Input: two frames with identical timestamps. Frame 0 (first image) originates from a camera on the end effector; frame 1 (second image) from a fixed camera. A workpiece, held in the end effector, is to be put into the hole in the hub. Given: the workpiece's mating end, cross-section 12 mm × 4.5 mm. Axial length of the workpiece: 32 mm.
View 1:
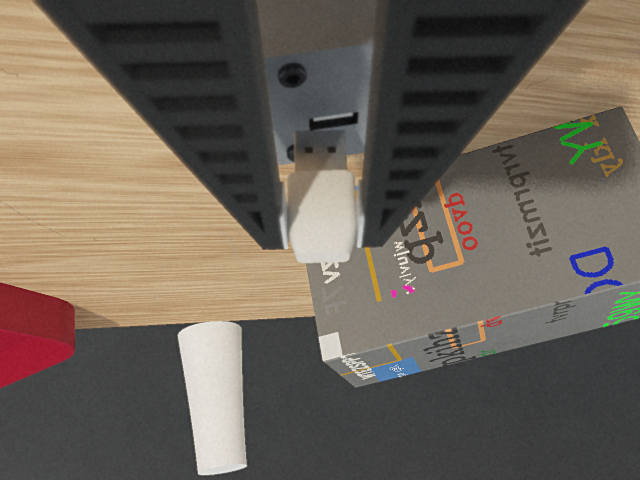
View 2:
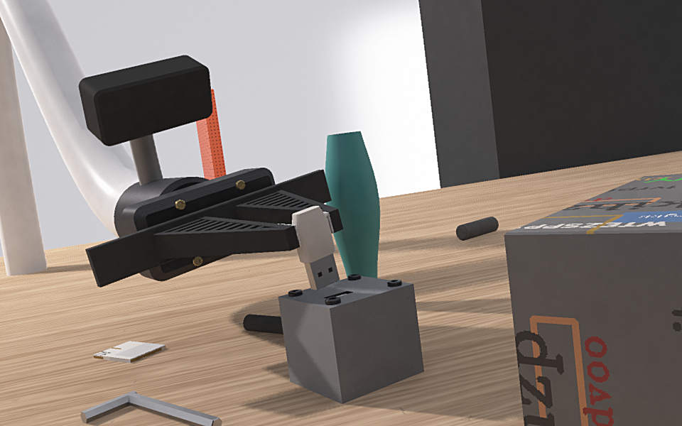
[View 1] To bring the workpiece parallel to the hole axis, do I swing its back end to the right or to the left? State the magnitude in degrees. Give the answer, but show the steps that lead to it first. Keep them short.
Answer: Tip at (320,135)
30 mm back along its center line: (322,249)
If it were straight, that would be at (343,246)
The difference has a component of 20.8 px to the left
At about 4.64 px/mm, that's 20.8 / 4.64 = 4.5 mm
Its back end leans asin(4.5 / 30) = 9° that way, so its tip points to the right
So: 9 degrees right

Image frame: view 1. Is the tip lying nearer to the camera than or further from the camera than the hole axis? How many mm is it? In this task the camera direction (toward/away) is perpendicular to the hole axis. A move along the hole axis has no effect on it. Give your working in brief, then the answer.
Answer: View 1: tip at (320,135), hole at (333,121)
View 2: tip at (325,284), hole at (338,294)
Let g be the gap along the axis, d the offset away from view 1's camera, and s the offset to the right in view 1
s ≈ -4.0 mm
In view 1 it looks 2.5 mm out along the axis: 0.8 g + 0.61 d + 0.01 s = 2.5
In view 2 it looks 4.8 mm out along the axis: 0.98 g - 0.17 d + 0.14 s = 4.8
Solving: g = 5.0 mm, d = -2.5 mm
So: 2.5 mm nearer

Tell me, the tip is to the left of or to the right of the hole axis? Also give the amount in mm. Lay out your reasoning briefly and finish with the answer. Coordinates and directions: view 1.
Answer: Tip at (320,135), hole at (333,121)
Gap along the axis ≈ 5.1 mm
Pushed straight in, it lands at (316,118)
Its miss has a component of 16.3 px to the left
Scale that way ≈ 4.12 px/mm
Offset = 16.3 / 4.12 = 4.0 mm
So: 4.0 mm left

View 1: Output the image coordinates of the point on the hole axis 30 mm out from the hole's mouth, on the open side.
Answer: (357,227)

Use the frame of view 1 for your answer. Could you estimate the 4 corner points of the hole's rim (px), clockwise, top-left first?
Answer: (308,118), (358,111), (357,123), (309,130)

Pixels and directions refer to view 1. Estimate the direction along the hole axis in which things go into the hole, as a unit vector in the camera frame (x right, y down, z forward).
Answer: [-0.18, -0.88, 0.45]

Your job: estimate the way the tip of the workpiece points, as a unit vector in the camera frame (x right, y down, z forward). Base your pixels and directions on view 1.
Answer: [-0.03, -0.89, 0.45]

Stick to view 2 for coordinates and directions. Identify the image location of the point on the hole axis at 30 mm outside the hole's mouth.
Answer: (328,222)

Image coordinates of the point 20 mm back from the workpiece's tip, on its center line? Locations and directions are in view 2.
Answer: (313,238)

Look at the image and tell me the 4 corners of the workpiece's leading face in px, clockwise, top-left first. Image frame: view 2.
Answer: (310,289), (334,278), (340,279), (316,290)

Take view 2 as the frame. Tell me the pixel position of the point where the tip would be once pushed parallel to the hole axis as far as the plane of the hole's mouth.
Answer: (327,296)
